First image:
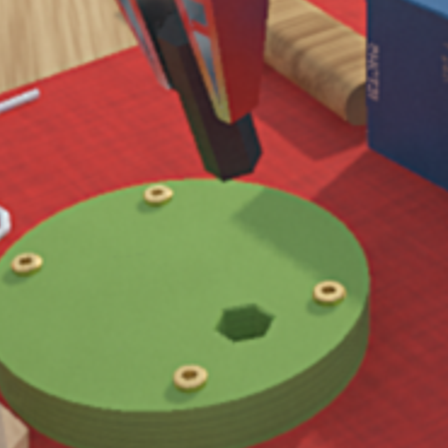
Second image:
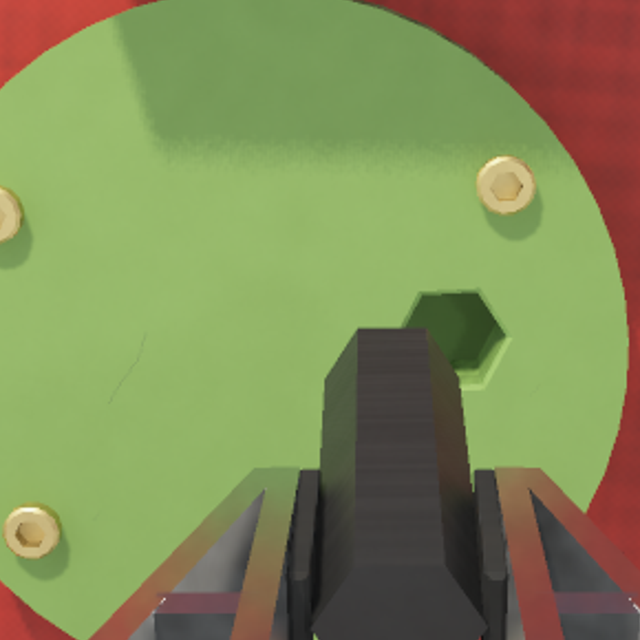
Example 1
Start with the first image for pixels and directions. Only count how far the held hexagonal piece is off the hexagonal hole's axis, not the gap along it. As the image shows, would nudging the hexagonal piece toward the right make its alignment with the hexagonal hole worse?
Yes
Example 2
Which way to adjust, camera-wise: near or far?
Near.
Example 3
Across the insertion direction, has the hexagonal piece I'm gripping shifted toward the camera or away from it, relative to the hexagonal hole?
It has shifted away from the camera.
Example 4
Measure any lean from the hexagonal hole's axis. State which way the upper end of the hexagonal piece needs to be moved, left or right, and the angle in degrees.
Right, 10 degrees
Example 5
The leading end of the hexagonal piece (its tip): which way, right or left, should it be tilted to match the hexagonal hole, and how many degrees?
Left, 10°
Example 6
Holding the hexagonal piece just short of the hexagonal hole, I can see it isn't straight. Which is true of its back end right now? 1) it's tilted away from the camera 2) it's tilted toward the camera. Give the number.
2
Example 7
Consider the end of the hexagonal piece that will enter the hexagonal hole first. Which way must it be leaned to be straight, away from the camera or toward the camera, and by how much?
Toward the camera, 9°
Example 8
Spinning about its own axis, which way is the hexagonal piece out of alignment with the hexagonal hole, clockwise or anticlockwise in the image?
It's out clockwise.
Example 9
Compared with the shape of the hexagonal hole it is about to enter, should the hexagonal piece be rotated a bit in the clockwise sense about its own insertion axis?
No
